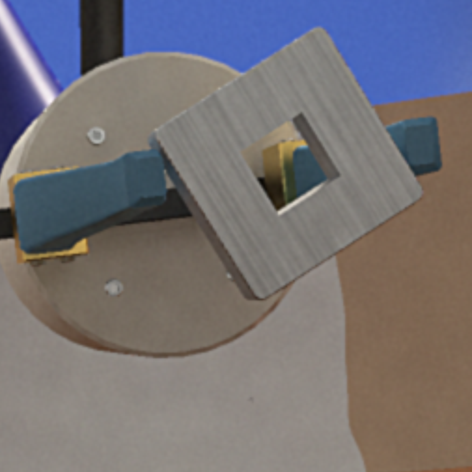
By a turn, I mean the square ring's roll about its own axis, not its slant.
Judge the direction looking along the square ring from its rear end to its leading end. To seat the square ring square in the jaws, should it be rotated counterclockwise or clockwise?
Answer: Counterclockwise

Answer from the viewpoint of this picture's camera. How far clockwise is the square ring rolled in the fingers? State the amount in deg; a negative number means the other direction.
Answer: -26

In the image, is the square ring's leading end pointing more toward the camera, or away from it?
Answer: Toward
